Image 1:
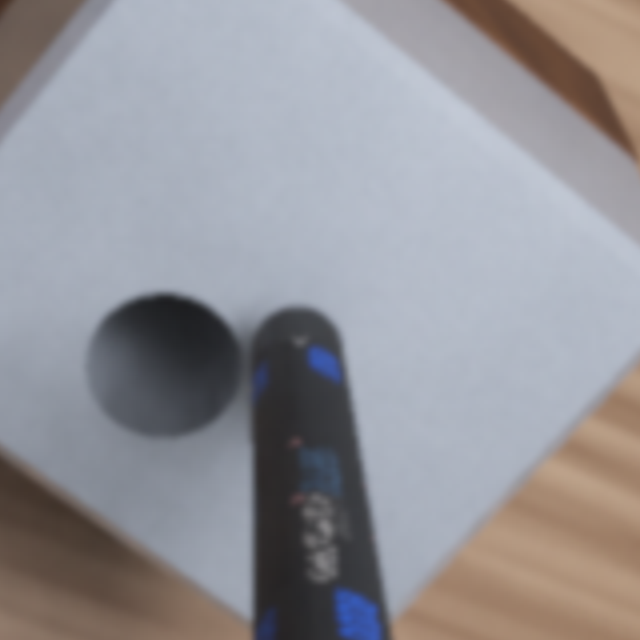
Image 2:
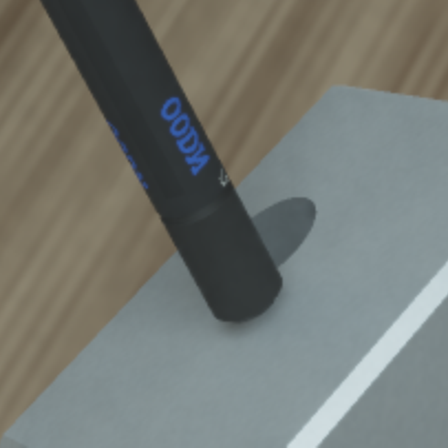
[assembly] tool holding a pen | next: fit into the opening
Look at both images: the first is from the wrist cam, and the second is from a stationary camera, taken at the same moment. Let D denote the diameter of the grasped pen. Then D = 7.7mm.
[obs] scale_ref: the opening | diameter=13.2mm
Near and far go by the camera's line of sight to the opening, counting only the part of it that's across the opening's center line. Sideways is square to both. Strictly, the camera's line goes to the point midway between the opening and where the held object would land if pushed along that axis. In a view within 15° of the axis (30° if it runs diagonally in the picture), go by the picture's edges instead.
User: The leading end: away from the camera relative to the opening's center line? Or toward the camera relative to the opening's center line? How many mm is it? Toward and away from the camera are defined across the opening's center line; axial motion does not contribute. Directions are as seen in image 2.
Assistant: Toward, 10.1 mm
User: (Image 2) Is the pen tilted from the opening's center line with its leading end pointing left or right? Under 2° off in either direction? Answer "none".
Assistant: Left
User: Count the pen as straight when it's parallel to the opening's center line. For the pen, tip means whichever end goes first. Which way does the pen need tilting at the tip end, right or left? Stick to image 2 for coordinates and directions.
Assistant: Right
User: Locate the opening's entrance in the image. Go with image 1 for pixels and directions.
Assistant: [164, 366]
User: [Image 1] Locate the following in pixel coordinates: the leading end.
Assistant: [297, 348]
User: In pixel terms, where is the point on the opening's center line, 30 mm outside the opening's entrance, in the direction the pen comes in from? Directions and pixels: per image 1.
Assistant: [165, 526]
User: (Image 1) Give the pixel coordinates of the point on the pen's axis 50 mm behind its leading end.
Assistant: [310, 505]
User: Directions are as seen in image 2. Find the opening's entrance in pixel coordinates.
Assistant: [263, 242]
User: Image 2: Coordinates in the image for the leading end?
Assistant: [251, 303]
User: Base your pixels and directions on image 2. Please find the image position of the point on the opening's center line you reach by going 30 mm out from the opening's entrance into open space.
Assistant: [90, 33]
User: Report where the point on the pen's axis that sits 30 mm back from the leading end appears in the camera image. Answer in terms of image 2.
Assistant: [121, 62]
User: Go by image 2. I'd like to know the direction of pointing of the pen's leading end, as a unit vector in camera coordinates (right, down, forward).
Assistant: [0.33, 0.83, 0.45]
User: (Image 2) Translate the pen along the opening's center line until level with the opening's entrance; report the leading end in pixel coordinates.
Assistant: [255, 307]
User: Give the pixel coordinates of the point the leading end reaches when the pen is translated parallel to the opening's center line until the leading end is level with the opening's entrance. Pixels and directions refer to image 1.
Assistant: [296, 345]
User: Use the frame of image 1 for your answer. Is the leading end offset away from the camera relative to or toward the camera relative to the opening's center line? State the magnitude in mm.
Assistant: Toward, 1.1 mm
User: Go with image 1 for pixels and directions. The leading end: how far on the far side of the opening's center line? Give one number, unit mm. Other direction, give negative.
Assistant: -1.1
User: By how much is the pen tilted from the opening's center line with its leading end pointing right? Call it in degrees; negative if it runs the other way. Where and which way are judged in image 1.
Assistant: 1.2
